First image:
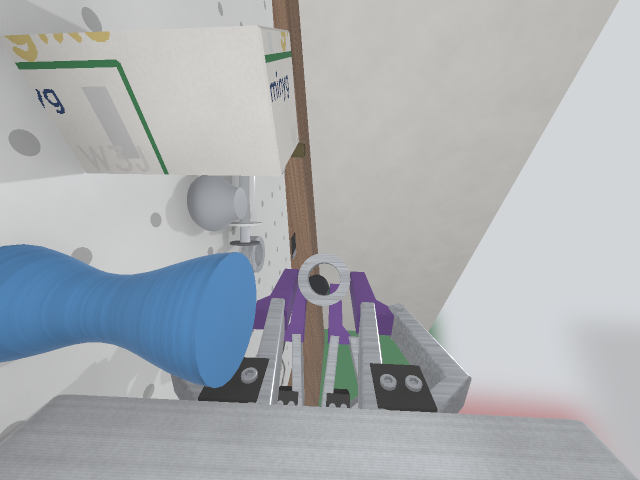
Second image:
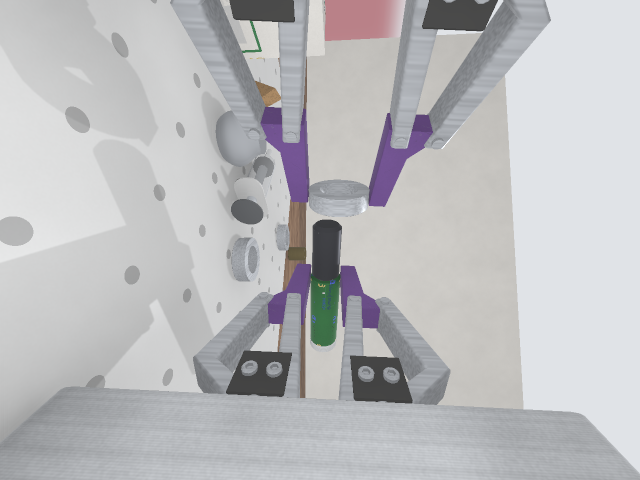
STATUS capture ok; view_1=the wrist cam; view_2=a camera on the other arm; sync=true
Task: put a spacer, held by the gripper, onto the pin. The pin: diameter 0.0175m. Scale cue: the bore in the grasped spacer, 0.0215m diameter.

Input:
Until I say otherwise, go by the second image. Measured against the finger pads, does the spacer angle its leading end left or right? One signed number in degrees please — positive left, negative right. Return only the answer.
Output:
-2
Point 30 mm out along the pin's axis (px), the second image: (329, 171)
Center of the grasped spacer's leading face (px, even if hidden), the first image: (324, 279)
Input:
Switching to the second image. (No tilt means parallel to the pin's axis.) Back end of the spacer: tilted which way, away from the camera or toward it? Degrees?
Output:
Toward the camera, 4°
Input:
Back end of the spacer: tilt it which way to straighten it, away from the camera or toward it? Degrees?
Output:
Away from the camera, 4°
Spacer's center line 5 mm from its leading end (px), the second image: (338, 196)
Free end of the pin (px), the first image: (316, 286)
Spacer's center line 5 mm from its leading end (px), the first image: (324, 279)
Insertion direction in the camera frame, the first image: [0.02, 0.23, 0.97]
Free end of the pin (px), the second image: (327, 223)
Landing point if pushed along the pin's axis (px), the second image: (337, 221)
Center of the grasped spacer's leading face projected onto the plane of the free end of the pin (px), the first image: (324, 280)
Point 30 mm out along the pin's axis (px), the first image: (313, 283)
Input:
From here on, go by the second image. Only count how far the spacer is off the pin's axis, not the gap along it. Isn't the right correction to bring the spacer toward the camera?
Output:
Yes
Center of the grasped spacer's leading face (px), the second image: (338, 204)
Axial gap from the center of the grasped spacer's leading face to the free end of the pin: 10.1 mm
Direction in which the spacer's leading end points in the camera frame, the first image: [0.05, 0.15, 0.99]
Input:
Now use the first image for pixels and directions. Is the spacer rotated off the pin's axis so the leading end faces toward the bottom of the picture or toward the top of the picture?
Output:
Up
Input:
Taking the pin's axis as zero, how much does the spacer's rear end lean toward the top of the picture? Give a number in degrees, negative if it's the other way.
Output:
-4
